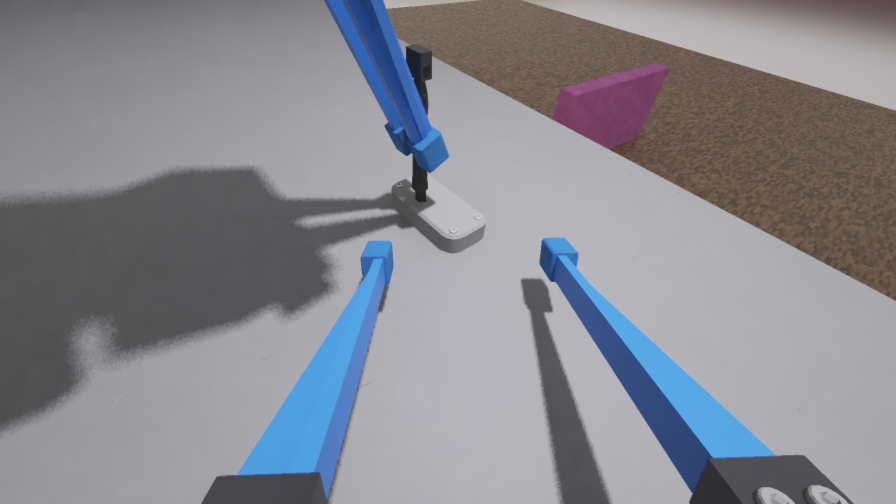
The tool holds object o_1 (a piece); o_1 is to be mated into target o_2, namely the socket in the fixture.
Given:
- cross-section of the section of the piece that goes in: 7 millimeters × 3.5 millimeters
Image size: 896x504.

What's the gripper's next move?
It's lined up and straight, so slide it straight in.
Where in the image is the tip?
[420, 197]
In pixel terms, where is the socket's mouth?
[420, 199]
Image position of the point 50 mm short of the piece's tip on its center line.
[419, 109]
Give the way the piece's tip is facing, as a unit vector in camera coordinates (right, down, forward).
[-0.05, 0.70, 0.72]
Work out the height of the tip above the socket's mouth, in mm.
1.0 mm
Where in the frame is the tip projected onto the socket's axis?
[420, 197]
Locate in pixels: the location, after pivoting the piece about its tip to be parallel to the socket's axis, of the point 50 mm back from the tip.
[419, 109]
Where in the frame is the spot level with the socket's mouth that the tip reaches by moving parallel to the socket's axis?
[420, 199]
